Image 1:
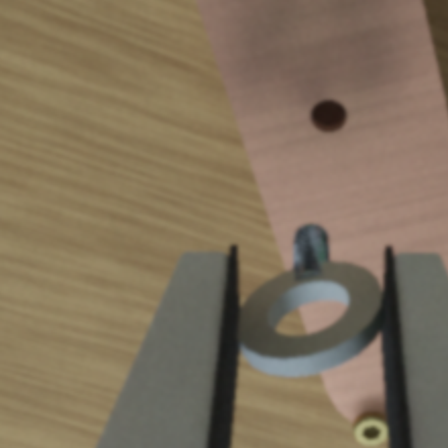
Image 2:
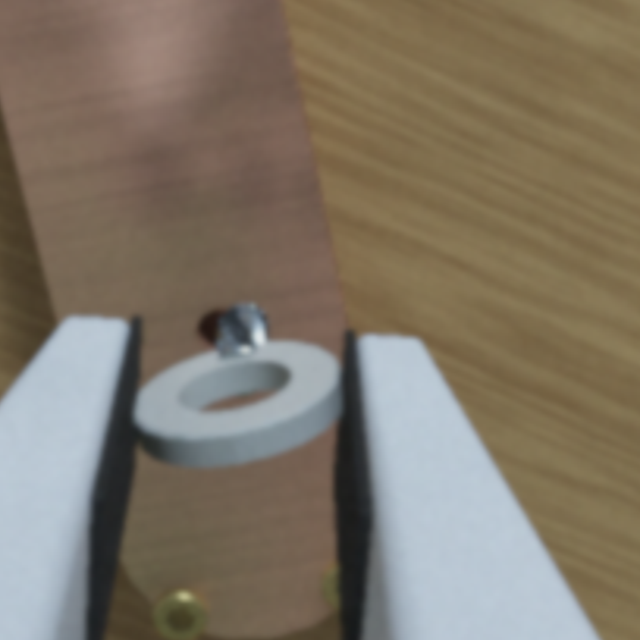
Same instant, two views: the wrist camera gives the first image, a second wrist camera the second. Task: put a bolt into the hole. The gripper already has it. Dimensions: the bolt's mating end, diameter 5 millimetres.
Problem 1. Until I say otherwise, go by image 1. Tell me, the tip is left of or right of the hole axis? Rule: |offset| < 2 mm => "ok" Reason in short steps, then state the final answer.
Tip at (311, 237), hole at (328, 116)
Gap along the axis ≈ 19.2 mm
Pushed straight in, it lands at (312, 167)
Its miss has a component of 17.0 px left
Scale that way ≈ 6.7 px/mm
Offset = 17.0 / 6.7 = 2.5 mm
Answer: Left
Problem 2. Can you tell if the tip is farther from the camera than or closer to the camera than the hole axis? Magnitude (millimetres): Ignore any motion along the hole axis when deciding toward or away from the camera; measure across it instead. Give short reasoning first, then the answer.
Image 1: tip at (311, 237), hole at (328, 116)
Image 2: tip at (244, 325), hole at (221, 331)
Let g be the gap along the axis, d the offset away from image 1's camera, and s the offset to the right in image 1
s ≈ -2.5 mm
In image 1 it looks 16.5 mm out along the axis: 0.46 g + 0.89 d + 0.01 s = 16.5
In image 2 it looks -0.8 mm out along the axis: 0.38 g - 0.92 d + 0.04 s = -0.8
Solving: g = 19.1 mm, d = 8.7 mm
Answer: 8.7 mm farther
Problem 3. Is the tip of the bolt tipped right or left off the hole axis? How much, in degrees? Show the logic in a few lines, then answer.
Tip at (311, 237)
20 mm back along its center line: (311, 328)
If it were straight, that would be at (310, 327)
The difference has a component of 0.6 px right
At about 8.22 px/mm, that's 0.6 / 8.22 = 0.1 mm
Its rear end leans asin(0.1 / 20) = 0° that way
Answer: 0 degrees
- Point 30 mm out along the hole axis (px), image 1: (330, 226)
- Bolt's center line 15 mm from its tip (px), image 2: (239, 388)
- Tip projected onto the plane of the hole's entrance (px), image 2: (248, 258)
